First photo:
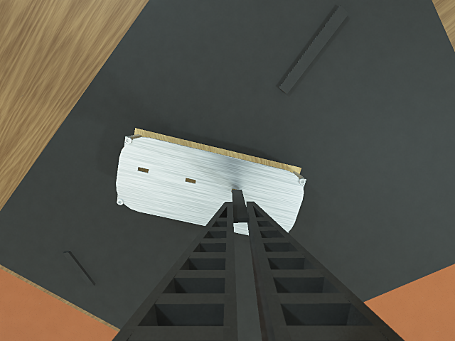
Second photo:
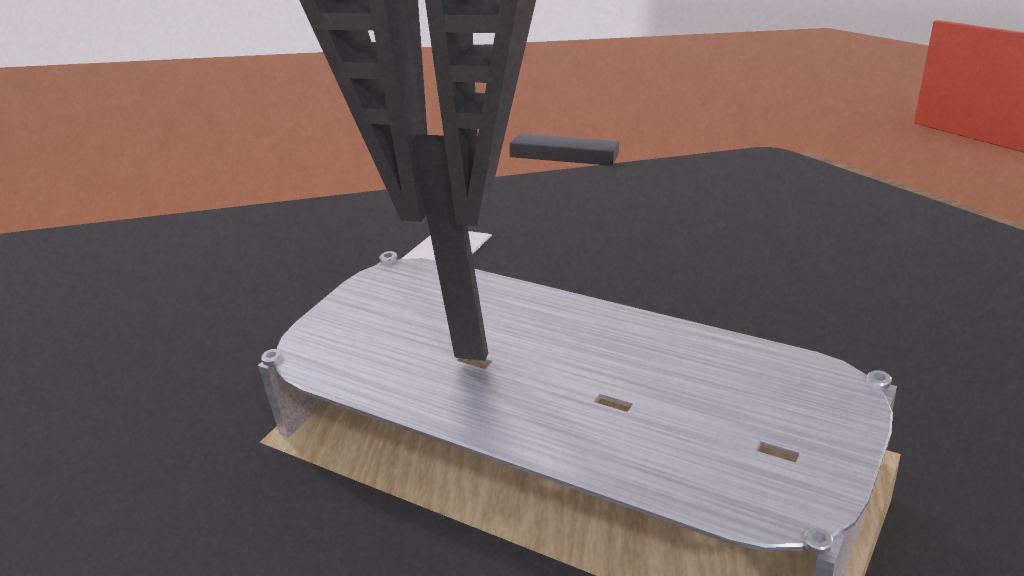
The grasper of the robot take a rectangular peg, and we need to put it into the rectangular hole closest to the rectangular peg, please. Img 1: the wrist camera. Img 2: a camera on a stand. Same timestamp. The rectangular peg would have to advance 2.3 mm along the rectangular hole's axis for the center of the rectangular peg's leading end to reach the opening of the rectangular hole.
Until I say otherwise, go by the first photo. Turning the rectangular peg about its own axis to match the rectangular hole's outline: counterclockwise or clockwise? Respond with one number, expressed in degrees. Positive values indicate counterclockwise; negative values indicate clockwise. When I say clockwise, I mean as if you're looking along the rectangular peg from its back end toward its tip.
-14.5

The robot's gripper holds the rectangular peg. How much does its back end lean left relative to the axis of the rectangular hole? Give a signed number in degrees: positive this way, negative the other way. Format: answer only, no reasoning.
0.1

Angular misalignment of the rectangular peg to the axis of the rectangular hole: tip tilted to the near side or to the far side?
far side

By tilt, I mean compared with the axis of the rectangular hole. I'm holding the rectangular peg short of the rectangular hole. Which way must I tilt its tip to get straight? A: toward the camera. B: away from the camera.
A
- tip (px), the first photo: (236, 191)
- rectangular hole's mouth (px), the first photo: (236, 191)
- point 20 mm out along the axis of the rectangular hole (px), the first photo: (238, 201)
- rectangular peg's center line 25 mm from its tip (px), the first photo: (238, 200)
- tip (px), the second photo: (471, 355)
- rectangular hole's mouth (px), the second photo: (474, 360)
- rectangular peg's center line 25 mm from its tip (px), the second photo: (456, 270)
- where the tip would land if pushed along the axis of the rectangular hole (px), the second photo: (472, 363)
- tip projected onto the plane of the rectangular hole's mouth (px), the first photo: (236, 190)

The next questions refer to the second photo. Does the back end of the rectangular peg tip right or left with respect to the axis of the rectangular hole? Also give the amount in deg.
1.2 degrees left
